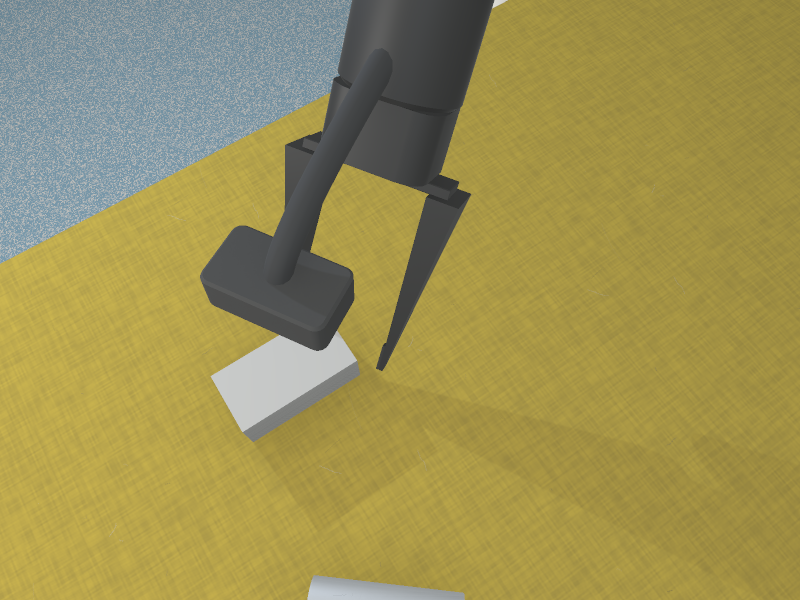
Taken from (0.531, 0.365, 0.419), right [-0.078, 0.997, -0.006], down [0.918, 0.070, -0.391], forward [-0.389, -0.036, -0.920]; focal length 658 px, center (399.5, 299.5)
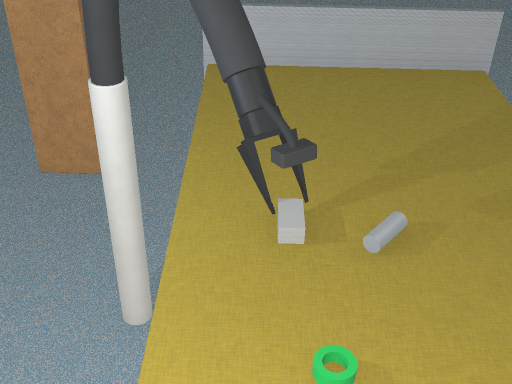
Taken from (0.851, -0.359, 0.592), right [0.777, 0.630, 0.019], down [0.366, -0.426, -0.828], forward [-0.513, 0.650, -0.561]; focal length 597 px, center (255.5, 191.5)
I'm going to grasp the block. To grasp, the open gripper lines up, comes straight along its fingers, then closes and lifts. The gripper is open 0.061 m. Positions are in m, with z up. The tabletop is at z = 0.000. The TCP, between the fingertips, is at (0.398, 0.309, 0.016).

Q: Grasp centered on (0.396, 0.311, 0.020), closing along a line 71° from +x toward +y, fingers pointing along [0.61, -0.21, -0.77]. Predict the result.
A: It slips out as the fingers close.
